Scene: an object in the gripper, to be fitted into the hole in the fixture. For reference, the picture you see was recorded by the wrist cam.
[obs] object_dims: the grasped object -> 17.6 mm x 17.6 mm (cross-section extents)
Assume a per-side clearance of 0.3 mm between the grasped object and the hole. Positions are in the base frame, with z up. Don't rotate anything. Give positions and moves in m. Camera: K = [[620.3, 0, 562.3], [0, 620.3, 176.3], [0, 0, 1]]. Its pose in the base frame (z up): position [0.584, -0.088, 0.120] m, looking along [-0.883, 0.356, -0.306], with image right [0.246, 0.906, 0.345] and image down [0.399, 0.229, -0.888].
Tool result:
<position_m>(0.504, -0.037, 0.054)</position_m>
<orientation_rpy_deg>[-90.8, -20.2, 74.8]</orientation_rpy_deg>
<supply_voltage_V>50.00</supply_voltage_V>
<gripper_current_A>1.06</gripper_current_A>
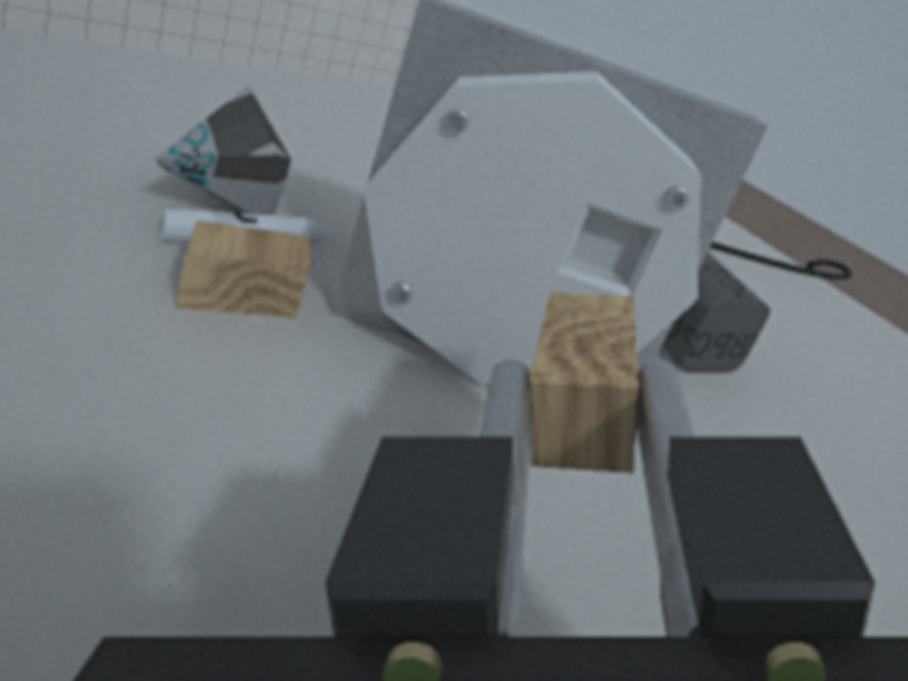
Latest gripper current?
1.06 A

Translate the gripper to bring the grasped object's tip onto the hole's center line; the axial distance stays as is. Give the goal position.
(0.505, -0.032, 0.057)

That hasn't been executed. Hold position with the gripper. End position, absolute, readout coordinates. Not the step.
(0.504, -0.037, 0.054)
